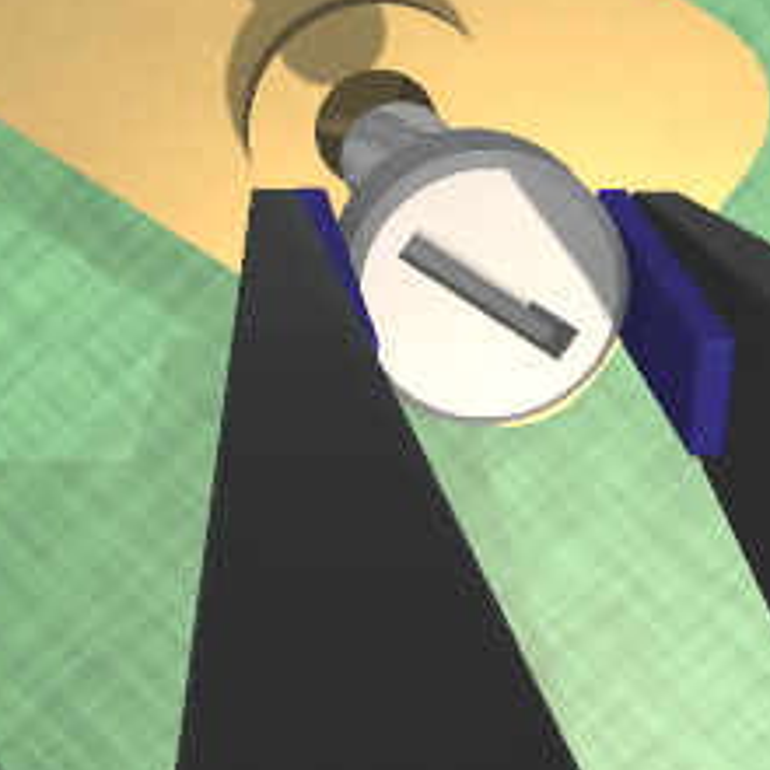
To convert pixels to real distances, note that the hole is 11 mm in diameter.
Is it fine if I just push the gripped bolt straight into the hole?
Yes. It's lined up and straight, so push it straight in.
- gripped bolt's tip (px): (397, 157)
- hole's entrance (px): (376, 129)
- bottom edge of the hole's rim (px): (375, 189)
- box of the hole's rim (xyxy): [314, 69, 438, 189]
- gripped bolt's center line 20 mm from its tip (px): (446, 230)
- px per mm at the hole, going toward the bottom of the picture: 11.0
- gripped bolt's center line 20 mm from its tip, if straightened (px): (446, 231)
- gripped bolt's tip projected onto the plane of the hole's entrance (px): (376, 125)
